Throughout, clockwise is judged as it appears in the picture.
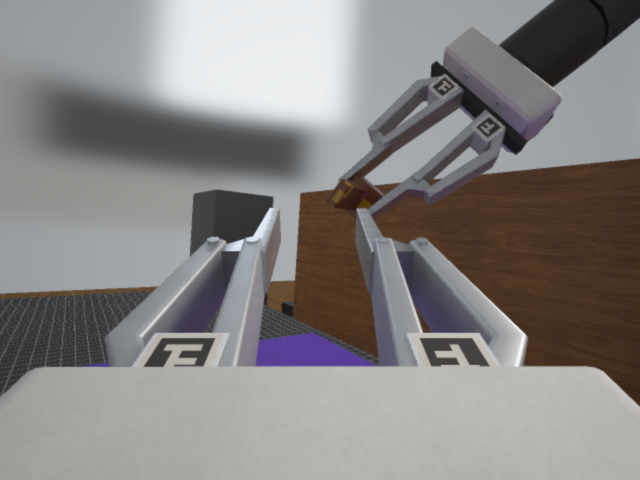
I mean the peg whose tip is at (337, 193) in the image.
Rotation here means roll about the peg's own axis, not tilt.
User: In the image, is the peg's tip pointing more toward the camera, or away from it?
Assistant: Toward

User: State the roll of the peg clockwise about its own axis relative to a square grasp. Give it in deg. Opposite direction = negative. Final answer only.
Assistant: -8
